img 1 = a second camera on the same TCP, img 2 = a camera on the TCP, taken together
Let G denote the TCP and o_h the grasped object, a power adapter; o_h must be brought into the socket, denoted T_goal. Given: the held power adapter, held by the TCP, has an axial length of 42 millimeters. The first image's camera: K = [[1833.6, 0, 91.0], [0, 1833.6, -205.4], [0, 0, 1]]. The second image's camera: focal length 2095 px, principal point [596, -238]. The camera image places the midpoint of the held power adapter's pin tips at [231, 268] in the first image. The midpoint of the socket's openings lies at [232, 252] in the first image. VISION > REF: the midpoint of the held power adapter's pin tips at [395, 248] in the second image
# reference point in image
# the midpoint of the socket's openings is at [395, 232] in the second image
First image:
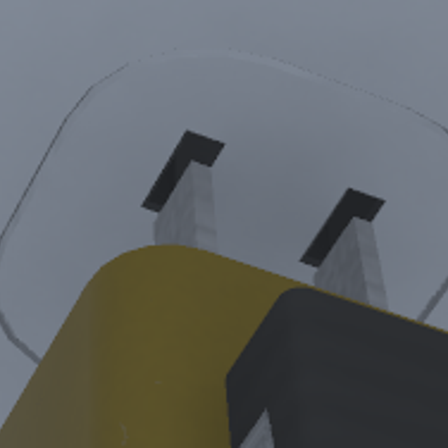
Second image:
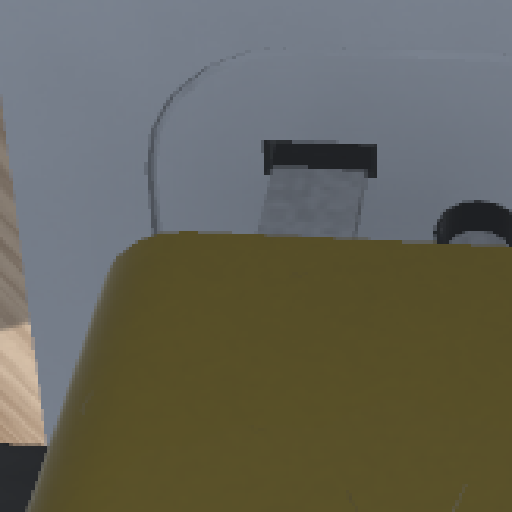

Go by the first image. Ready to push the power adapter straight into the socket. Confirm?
Yes. It's lined up and straight, so push it straight in.
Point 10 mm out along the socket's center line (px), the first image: [238, 356]
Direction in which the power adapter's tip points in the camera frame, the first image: [0.00, -0.49, 0.87]
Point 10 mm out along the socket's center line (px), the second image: [381, 333]
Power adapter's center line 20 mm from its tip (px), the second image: [360, 465]
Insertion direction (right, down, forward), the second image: [0.01, -0.48, 0.88]
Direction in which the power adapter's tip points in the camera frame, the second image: [0.02, -0.46, 0.89]
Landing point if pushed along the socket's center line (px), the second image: [397, 233]
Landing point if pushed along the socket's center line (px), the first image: [230, 252]
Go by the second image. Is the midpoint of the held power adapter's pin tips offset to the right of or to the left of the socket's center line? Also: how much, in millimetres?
Right, 0.1 mm
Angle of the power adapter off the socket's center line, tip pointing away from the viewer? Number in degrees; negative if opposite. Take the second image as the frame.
+1.2
